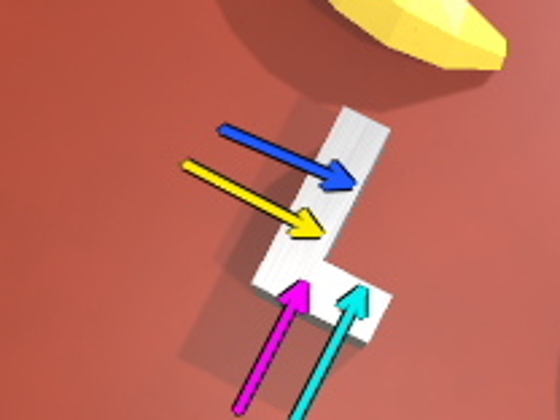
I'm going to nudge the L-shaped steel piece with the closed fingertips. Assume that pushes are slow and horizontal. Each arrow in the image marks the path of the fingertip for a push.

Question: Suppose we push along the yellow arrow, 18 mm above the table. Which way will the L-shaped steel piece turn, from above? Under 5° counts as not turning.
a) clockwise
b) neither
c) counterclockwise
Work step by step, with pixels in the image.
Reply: The push goes from [186, 164] to [317, 232].
In the image, it goes mostly right.
The center of mass is at [325, 240].
The push's line passes through the center of mass.
Pushing right, through the center of mass, slides it with almost no turn.
Answer: b
